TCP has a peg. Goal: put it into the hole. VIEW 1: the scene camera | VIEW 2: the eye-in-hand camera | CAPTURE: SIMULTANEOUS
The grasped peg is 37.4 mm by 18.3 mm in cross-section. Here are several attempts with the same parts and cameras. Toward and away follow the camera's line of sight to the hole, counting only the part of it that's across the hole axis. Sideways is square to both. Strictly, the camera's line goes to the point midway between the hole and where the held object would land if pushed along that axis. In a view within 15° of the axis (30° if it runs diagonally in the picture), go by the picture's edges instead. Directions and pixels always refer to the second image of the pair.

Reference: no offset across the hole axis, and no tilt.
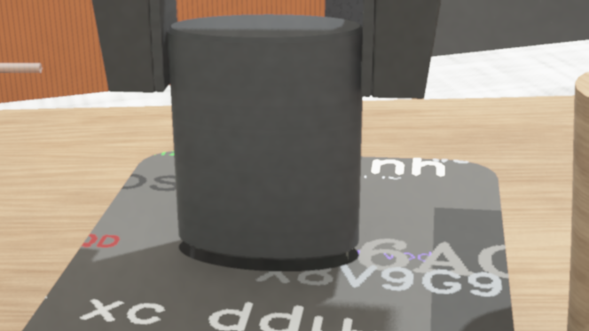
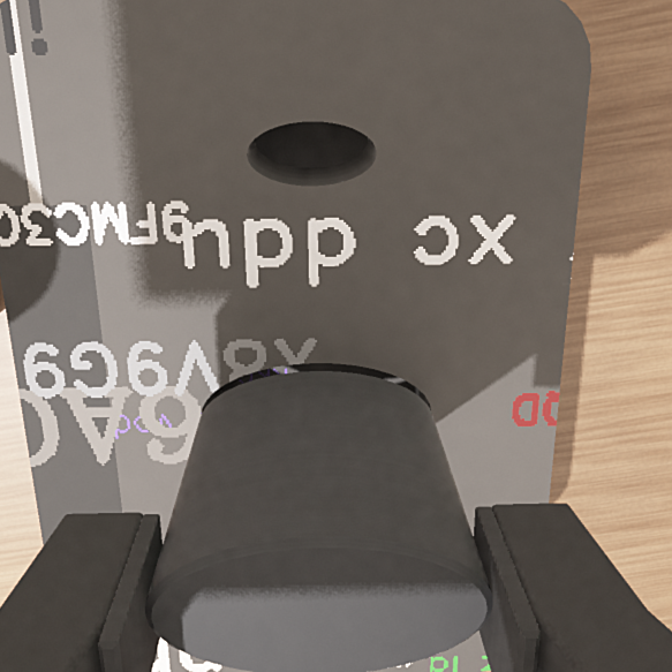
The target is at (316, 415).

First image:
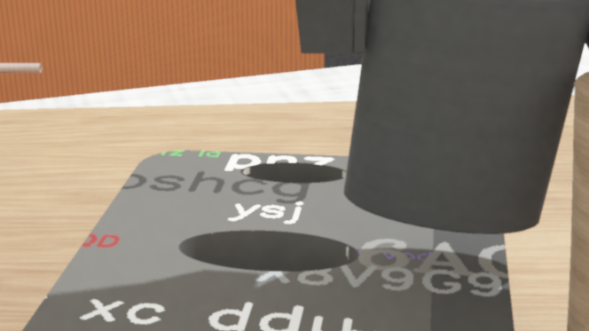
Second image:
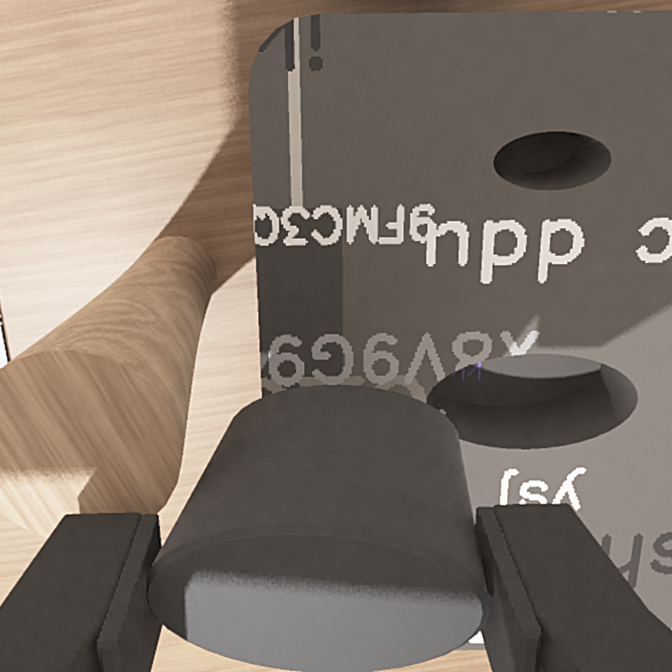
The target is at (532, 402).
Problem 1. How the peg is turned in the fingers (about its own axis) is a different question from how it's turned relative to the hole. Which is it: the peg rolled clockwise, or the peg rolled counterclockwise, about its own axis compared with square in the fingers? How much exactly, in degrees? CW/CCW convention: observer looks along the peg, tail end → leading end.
clockwise, 1°
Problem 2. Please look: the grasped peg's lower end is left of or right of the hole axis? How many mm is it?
left, 32 mm
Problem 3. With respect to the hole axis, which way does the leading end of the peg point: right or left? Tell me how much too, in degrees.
right, 4°
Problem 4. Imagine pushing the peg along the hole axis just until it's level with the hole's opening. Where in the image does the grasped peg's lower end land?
(339, 406)
